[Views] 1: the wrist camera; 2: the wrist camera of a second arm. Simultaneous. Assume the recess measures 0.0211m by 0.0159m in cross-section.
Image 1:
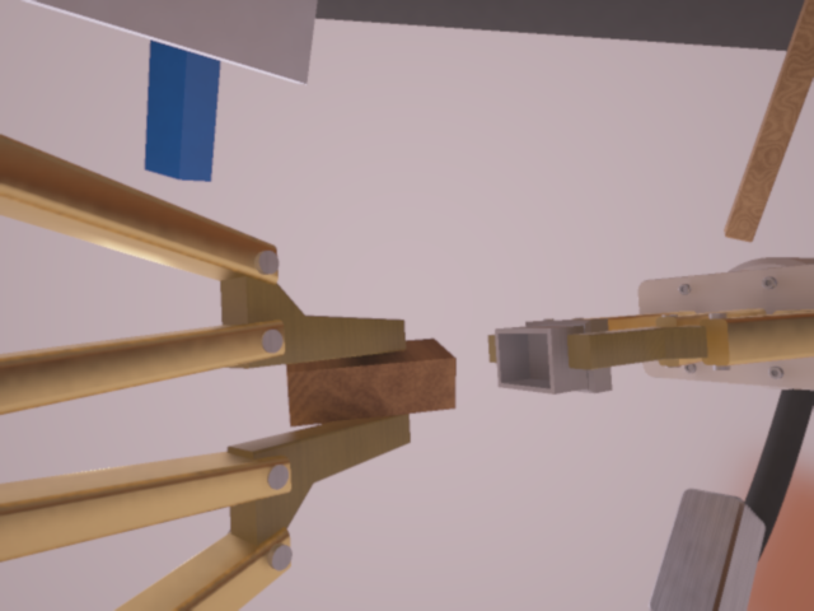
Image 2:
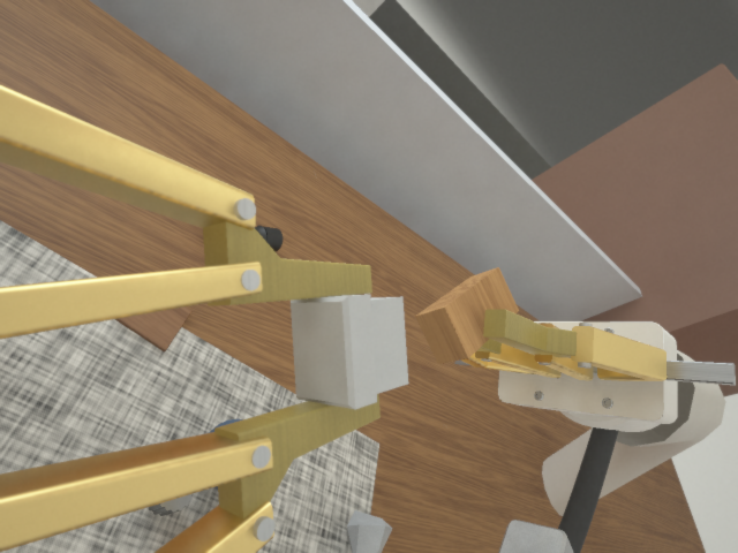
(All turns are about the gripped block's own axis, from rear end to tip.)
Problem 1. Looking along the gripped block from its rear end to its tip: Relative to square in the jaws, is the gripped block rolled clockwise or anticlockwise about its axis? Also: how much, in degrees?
Clockwise, 14°

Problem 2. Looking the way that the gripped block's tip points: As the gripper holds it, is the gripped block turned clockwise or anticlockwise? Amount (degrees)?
Clockwise, 14°

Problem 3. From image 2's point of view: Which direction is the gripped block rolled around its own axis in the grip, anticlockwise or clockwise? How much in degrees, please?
Anticlockwise, 14°

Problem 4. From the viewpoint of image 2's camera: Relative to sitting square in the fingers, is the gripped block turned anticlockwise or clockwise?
Anticlockwise
